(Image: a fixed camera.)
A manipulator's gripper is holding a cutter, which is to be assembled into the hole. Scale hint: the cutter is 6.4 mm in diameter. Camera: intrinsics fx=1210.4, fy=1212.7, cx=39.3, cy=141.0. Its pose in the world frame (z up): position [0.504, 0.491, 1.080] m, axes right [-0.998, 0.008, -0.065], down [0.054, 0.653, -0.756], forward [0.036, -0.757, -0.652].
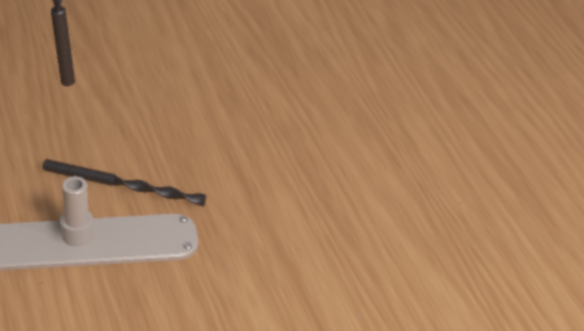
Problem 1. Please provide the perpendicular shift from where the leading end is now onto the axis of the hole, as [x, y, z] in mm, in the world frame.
[0.0, 0.4, 0.0]
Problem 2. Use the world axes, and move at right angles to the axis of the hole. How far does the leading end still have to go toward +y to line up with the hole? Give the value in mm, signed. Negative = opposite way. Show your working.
Move to the right ≈ 0.0 mm, along [-1.00, -0.01, 0.00]
Move further from the camera ≈ -0.4 mm, along [0.01, -1.00, 0.00]
y: 0.0 × -0.01 + -0.4 × -1.0 = 0.4 mm
So: 0.4
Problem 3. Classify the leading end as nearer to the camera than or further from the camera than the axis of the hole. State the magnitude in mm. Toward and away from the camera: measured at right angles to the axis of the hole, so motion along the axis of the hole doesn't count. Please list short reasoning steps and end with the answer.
Leading end at [68, 82], hole at [74, 184]
Gap along the axis ≈ 59.7 mm
Pushed straight in, it lands at [74, 184]
Its miss has a component of 0.6 px further from the camera
Scale that way ≈ 1.46 px/mm
Offset = 0.6 / 1.46 = 0.4 mm
So: Further, 0.4 mm
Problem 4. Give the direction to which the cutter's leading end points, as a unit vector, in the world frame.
[-0.06, 0.01, -1.00]
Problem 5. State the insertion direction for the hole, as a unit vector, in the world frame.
[0.00, 0.00, -1.00]
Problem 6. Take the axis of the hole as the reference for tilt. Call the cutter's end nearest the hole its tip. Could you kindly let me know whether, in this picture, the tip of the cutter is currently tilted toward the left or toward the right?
The tip is tilted toward the right.
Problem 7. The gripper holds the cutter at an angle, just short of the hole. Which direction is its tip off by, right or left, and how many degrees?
Right, 3 degrees
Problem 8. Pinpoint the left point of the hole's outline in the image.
[66, 185]
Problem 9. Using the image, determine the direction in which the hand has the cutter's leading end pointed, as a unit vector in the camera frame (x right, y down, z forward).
[0.13, 0.76, 0.64]
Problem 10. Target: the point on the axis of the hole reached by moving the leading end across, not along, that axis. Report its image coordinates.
[68, 83]
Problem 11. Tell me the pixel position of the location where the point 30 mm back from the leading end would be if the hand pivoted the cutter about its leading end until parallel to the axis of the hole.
[64, 26]
